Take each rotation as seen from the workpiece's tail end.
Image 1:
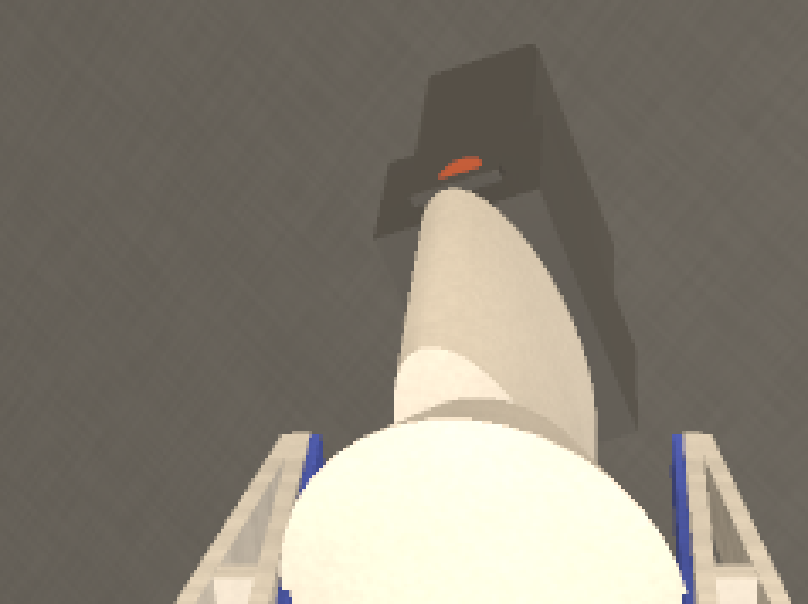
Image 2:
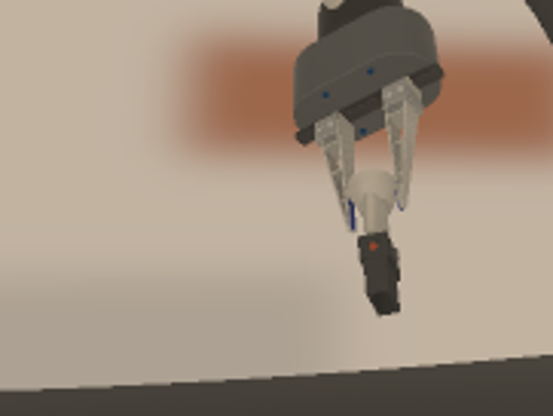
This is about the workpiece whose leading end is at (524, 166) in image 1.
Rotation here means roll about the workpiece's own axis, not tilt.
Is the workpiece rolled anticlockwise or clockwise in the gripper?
Anticlockwise
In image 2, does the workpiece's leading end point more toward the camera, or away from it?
Toward
